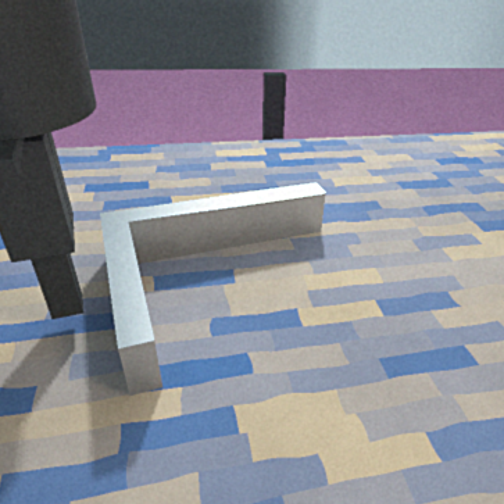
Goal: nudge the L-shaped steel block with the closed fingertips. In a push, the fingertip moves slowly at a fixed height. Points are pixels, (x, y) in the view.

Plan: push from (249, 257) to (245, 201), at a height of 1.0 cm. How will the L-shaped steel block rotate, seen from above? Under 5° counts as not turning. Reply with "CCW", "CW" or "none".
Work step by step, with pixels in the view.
In the view, it goes mostly up.
The center of mass is at (187, 249). Projected to the push's height, it's at (188, 258).
The push's line passes right of the center of mass.
Pushing up, right of the center of mass, turns it counterclockwise.
Answer: CCW
